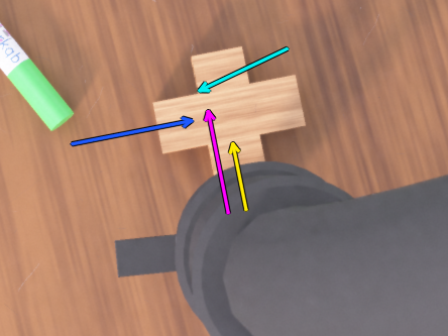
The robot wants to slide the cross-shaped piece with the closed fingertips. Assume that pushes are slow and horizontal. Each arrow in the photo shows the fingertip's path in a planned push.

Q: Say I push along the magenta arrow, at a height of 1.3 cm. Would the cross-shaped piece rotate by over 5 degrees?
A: Yes.
